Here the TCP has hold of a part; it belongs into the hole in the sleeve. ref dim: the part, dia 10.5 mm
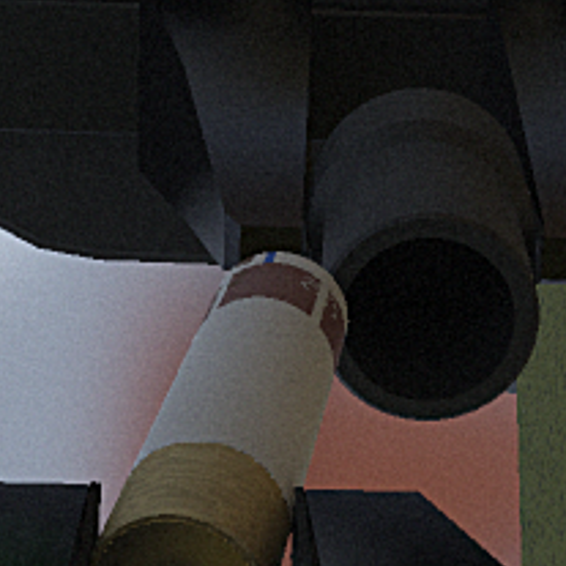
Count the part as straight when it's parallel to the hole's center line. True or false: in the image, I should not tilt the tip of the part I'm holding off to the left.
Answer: False
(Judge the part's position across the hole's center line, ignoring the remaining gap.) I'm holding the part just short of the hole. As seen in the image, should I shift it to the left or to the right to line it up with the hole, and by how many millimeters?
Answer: To the right, 11.3 mm
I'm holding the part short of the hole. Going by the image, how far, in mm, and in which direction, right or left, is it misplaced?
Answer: 11.3 mm, left
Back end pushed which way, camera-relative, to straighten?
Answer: Toward the camera.
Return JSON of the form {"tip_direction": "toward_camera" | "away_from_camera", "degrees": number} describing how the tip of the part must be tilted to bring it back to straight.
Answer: {"tip_direction": "away_from_camera", "degrees": 2}
